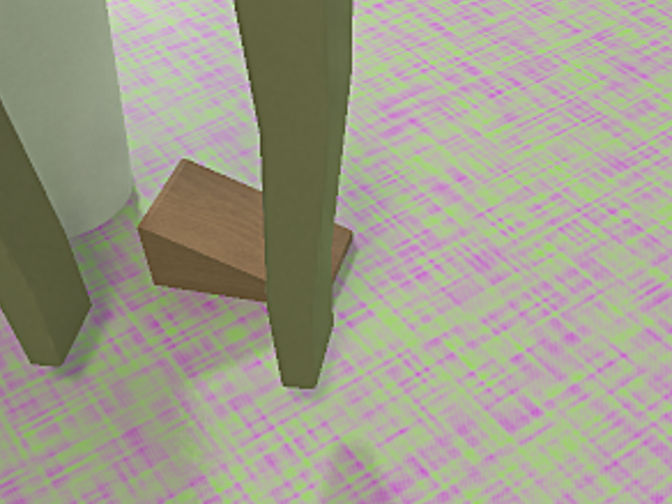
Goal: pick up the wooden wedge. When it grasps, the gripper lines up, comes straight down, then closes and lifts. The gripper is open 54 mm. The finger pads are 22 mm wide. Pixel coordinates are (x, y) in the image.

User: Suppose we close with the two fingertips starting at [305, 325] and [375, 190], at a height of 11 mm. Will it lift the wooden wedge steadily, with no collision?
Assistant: No.
